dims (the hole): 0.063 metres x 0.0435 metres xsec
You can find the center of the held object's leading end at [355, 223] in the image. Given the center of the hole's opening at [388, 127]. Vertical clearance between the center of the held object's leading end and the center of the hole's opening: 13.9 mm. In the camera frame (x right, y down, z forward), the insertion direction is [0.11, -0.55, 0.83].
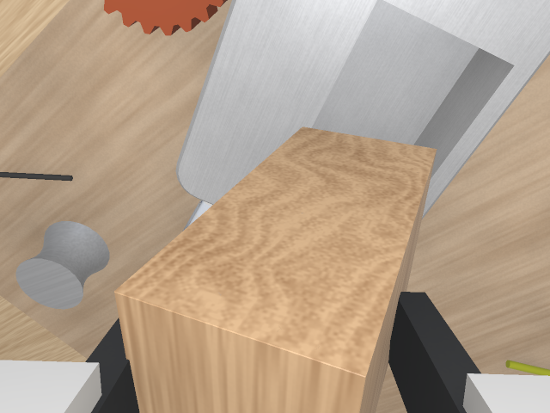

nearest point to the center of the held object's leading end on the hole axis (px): [393, 147]
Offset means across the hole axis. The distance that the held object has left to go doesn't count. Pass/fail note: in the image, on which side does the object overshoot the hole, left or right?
Left
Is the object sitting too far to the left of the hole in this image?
Yes
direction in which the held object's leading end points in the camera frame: [0.39, -0.44, 0.81]
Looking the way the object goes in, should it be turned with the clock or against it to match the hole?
With it
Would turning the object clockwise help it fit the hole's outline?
Yes.
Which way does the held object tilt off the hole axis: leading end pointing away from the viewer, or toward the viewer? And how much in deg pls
away, 9 deg
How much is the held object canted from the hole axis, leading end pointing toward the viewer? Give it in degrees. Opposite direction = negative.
-9
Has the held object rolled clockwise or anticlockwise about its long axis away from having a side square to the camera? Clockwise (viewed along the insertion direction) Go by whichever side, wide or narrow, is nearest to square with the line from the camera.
anticlockwise
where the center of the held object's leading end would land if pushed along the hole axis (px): [353, 200]
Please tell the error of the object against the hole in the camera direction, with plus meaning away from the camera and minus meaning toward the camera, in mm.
+26 mm
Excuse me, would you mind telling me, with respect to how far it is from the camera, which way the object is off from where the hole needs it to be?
Too far from the camera
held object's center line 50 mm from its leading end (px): [302, 322]
